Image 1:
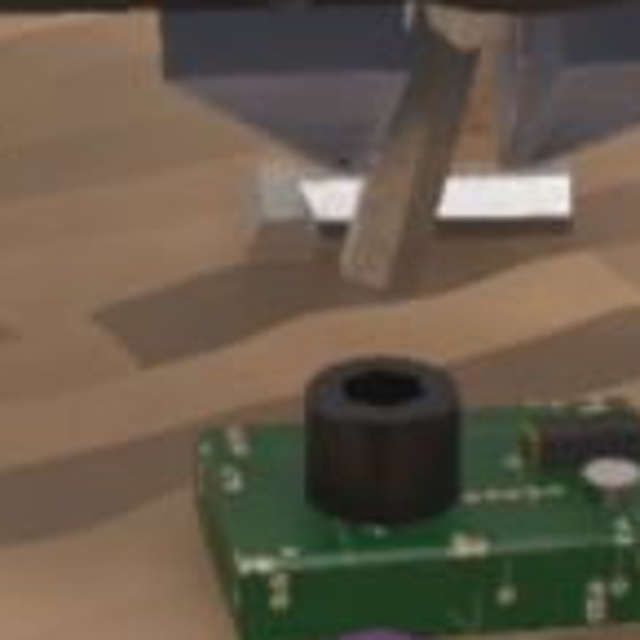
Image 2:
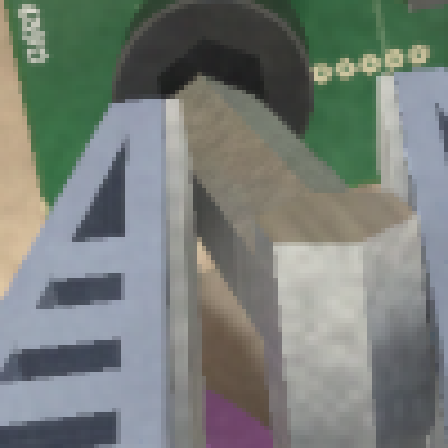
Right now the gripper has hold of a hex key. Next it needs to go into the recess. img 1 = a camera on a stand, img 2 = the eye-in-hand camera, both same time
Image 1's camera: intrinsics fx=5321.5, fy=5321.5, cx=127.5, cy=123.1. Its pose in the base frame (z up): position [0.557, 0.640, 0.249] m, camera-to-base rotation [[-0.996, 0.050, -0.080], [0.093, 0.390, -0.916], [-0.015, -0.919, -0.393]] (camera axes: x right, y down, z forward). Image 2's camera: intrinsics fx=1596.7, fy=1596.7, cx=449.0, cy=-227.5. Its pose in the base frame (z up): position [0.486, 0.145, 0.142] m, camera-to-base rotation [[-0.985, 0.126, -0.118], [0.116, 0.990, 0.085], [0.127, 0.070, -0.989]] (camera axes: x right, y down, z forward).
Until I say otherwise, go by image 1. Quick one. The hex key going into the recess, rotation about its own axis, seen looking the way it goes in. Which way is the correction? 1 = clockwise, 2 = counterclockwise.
2
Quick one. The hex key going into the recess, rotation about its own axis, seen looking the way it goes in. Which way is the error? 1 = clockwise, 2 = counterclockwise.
1
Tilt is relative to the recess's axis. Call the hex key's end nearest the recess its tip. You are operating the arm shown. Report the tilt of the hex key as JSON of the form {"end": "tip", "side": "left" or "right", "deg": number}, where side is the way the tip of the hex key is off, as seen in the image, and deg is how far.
{"end": "tip", "side": "left", "deg": 13}
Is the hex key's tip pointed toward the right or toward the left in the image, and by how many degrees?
Toward the left, 13°
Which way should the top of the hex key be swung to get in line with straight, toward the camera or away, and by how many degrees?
Toward the camera, 2°
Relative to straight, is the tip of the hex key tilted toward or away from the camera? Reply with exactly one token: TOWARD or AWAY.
TOWARD
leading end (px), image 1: (378,279)
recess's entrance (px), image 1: (382,388)
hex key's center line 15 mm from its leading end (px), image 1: (415,138)
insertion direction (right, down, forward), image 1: [0.01, 0.92, 0.39]
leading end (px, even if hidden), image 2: (204,133)
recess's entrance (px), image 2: (213,95)
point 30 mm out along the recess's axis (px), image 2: (203,235)
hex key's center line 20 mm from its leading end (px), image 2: (276,220)
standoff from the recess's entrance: 11.5 mm
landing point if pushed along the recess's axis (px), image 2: (208,89)
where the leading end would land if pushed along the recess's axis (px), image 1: (378,386)
